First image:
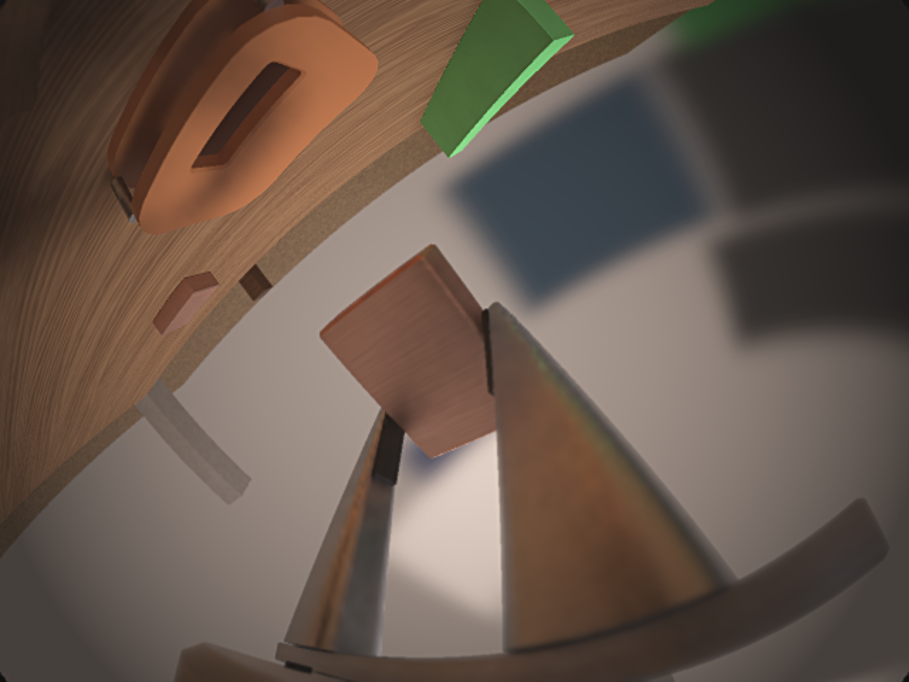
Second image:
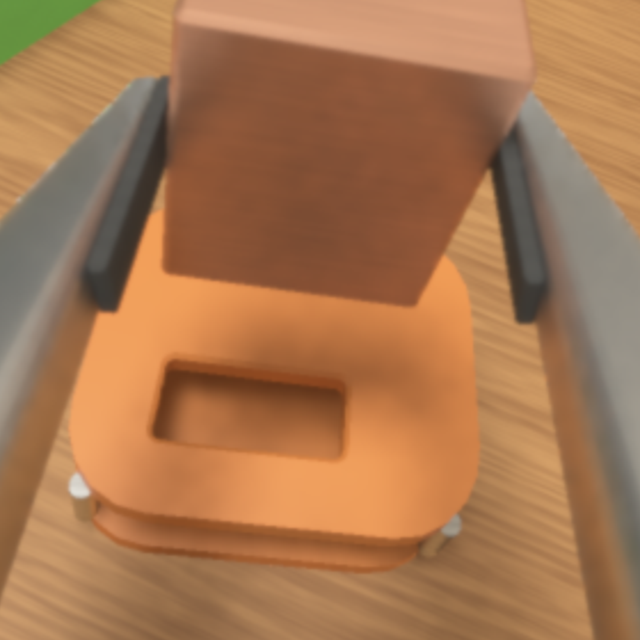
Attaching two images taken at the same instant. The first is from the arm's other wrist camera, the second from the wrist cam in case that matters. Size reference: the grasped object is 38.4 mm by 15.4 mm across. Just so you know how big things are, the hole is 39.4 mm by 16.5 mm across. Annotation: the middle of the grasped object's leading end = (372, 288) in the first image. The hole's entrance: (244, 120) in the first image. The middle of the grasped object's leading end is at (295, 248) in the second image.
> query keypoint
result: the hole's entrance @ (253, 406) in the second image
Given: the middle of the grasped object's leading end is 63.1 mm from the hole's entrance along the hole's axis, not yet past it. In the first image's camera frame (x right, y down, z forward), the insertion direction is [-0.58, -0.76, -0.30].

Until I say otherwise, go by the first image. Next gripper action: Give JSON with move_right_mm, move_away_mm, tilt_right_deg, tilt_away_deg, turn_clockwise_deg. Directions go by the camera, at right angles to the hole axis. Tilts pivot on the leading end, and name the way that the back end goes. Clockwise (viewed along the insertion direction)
{"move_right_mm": -0.1, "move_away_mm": -0.1, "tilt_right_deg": 0, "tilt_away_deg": 0, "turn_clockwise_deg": 0}
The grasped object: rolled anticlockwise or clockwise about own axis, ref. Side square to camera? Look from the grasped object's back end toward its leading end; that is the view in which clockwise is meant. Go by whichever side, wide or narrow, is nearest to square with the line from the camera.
anticlockwise
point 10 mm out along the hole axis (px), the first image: (261, 142)
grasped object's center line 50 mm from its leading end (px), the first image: (478, 418)
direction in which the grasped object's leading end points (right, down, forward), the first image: [-0.58, -0.76, -0.30]
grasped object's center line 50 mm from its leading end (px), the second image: (360, 11)
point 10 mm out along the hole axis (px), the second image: (258, 387)
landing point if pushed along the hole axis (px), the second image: (253, 405)
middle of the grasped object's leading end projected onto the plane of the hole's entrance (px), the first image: (245, 120)
